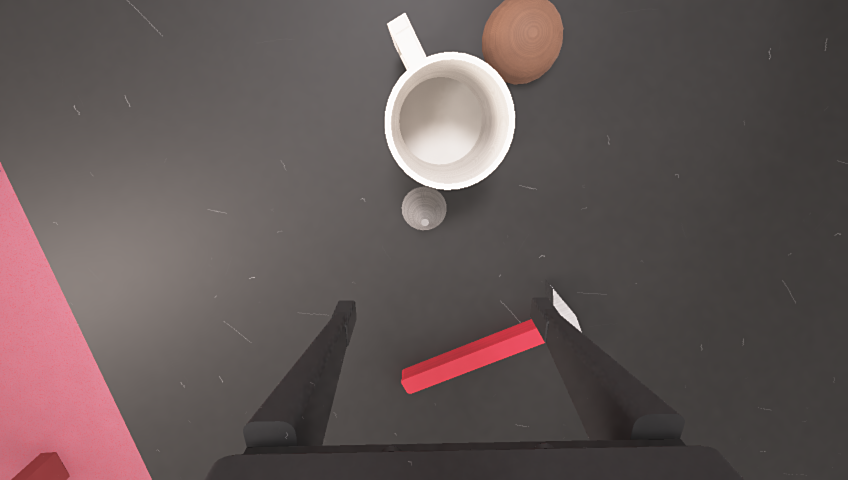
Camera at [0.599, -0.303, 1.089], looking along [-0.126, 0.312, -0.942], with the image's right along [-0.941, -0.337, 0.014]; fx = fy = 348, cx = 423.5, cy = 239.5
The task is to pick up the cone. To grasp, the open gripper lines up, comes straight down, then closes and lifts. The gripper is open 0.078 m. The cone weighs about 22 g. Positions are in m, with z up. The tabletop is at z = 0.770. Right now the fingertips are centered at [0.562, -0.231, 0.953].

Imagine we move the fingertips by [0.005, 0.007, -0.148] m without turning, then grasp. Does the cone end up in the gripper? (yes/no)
yes

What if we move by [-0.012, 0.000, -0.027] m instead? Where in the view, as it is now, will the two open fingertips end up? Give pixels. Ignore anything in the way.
[387, 289] and [535, 287]

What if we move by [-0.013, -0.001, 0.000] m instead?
[384, 315] and [557, 312]
